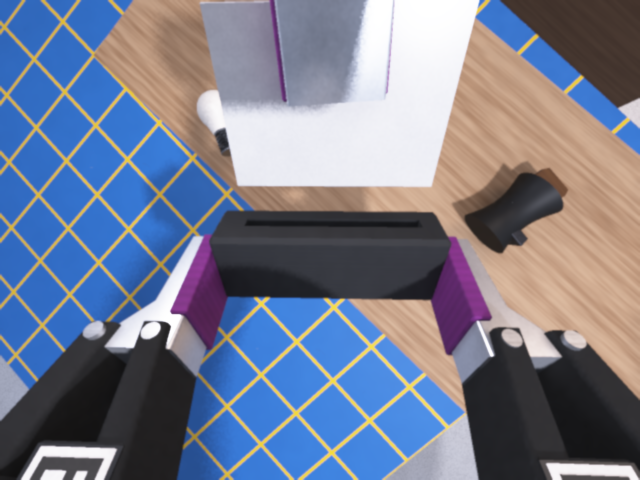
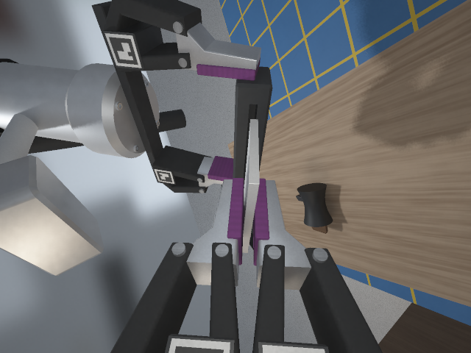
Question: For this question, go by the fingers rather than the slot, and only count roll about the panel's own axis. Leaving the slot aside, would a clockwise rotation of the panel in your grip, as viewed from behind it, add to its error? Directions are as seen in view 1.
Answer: Yes
